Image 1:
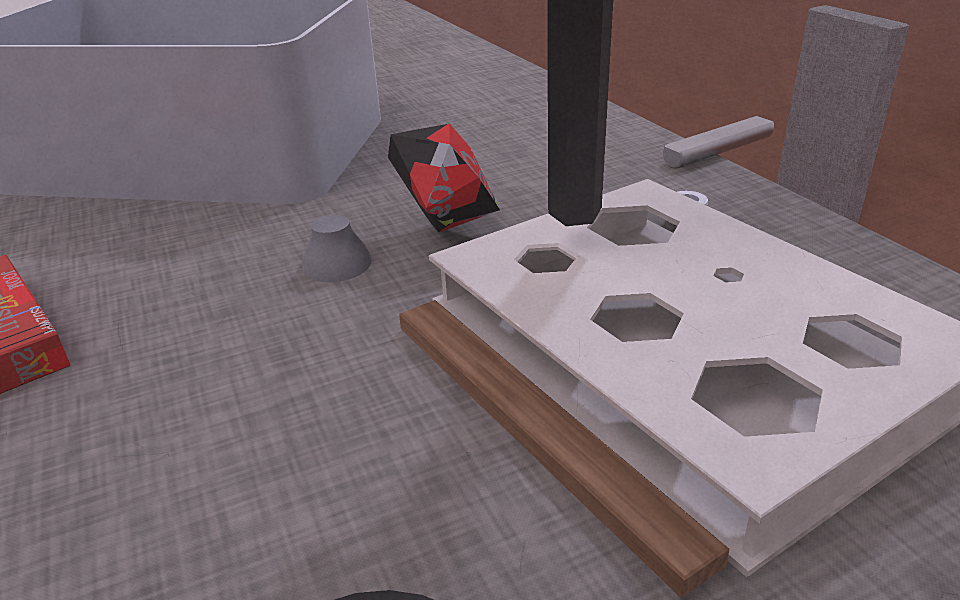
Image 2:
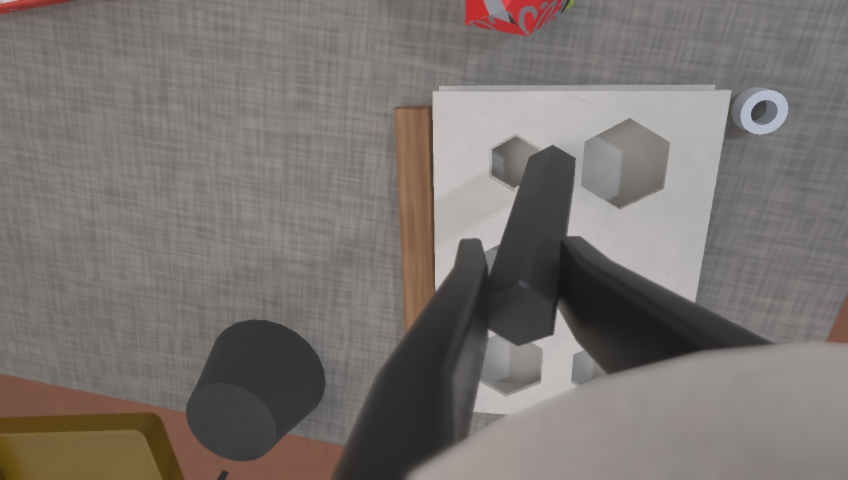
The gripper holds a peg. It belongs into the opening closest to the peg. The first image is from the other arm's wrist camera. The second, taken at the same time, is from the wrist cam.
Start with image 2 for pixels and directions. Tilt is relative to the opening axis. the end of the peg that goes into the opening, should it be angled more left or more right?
left

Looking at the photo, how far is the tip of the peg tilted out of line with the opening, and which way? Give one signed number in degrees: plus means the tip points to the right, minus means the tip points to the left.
6.8°

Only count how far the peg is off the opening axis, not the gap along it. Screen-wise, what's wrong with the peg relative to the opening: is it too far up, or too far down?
It's too far up on the screen.

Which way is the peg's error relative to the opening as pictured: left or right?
Right

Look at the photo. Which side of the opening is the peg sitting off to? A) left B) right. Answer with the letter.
B

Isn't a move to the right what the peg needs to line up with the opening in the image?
No

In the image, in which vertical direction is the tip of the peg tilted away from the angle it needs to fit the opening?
Up
